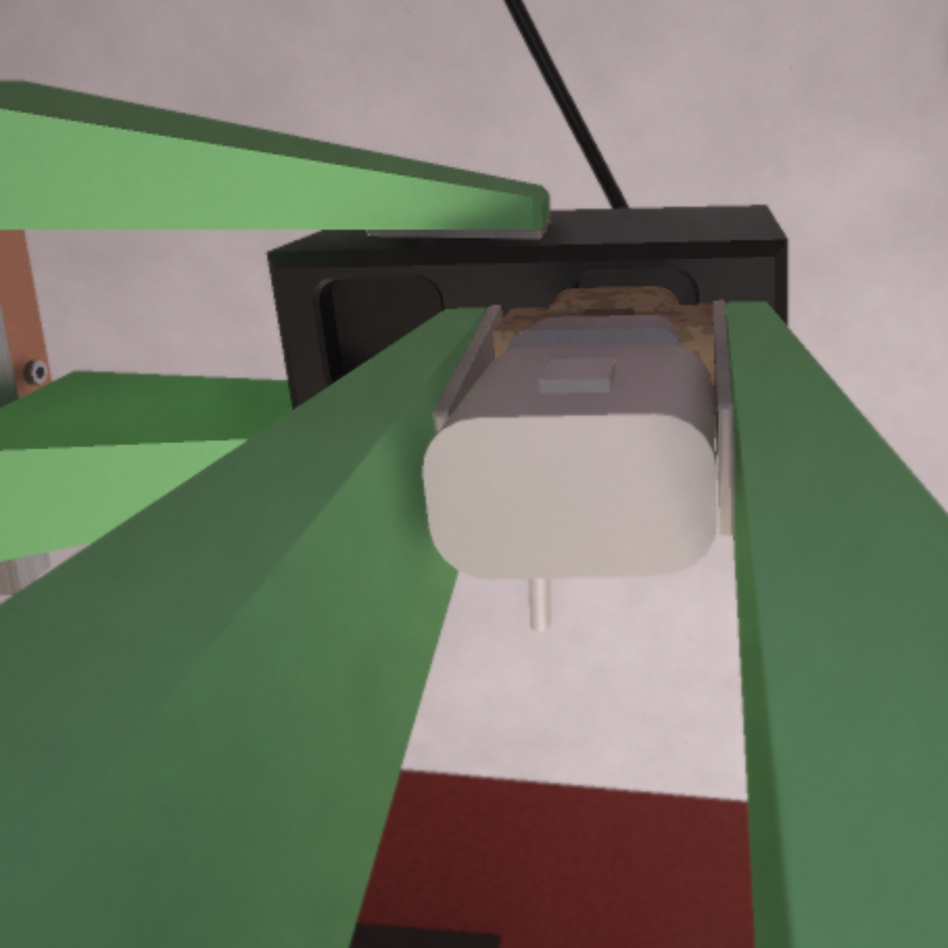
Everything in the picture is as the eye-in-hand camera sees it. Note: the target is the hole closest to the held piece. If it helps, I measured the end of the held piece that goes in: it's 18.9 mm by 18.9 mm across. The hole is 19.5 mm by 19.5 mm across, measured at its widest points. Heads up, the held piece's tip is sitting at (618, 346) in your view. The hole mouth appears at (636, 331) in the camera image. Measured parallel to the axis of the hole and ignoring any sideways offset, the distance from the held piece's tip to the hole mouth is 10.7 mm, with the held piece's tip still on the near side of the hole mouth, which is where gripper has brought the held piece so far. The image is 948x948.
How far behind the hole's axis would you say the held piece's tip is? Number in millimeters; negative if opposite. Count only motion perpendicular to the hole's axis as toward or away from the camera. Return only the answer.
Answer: 0

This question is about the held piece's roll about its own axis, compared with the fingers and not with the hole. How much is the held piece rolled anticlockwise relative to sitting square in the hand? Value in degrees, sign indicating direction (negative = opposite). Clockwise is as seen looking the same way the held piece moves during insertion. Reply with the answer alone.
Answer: 0

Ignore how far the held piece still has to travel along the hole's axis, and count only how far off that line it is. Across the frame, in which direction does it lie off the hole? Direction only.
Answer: left
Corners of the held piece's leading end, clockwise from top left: (555, 290), (676, 287), (679, 401), (563, 403)
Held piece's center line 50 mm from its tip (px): (571, 498)
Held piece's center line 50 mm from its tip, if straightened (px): (575, 498)
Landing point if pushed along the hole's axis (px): (623, 327)
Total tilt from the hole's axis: 0 deg
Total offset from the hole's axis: 2 mm
